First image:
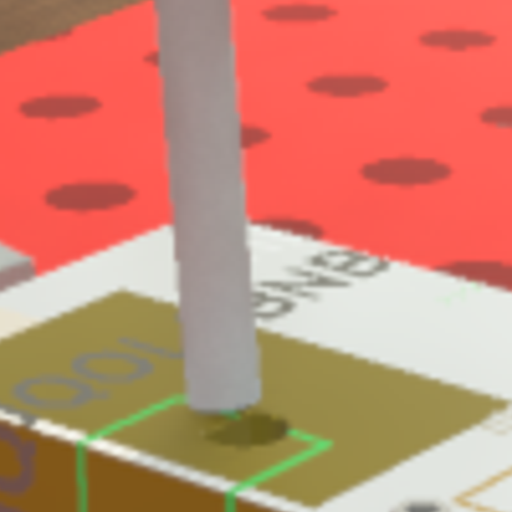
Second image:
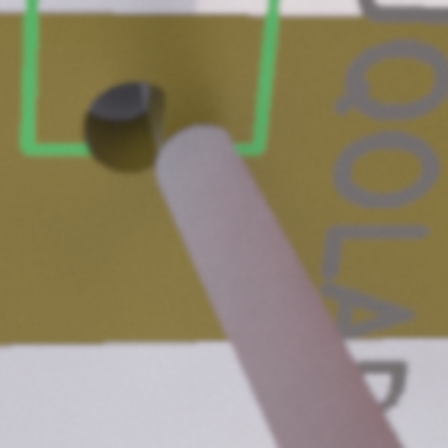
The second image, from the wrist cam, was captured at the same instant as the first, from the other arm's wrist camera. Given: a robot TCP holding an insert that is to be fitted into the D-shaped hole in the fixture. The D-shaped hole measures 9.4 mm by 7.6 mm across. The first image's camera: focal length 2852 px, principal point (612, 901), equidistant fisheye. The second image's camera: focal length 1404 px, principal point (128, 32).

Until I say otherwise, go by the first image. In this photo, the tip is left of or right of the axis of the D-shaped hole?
left
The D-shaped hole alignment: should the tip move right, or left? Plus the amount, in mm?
2.4 mm right
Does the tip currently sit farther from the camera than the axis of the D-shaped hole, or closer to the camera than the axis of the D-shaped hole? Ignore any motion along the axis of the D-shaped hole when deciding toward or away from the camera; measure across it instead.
farther
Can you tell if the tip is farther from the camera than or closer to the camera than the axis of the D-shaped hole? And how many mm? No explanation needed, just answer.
6.7 mm farther
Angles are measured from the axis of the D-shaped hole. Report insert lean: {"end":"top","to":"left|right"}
{"end":"top","to":"left"}
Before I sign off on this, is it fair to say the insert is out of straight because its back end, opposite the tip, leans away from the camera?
Yes
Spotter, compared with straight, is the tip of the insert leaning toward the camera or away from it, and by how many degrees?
Toward the camera, 6°
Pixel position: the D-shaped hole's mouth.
(247, 429)
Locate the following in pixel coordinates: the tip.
(224, 402)
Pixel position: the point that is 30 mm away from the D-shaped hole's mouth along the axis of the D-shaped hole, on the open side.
(240, 166)
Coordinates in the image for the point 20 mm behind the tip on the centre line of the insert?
(209, 227)
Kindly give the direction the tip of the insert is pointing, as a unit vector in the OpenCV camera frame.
[0.03, 0.89, 0.46]
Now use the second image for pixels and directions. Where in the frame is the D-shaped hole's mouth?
(133, 128)
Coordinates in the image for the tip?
(198, 162)
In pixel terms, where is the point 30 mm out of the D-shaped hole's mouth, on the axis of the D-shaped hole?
(179, 312)
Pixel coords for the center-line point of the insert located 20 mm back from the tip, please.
(260, 286)
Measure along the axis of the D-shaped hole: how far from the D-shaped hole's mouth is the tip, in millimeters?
0.5 mm
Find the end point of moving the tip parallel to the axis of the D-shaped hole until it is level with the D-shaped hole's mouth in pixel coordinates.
(197, 160)
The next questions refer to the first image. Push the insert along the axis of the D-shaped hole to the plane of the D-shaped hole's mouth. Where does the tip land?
(224, 406)
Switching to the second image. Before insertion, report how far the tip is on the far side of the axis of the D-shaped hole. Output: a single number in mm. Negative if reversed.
5.1
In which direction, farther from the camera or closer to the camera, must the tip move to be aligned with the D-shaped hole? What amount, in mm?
5.1 mm closer
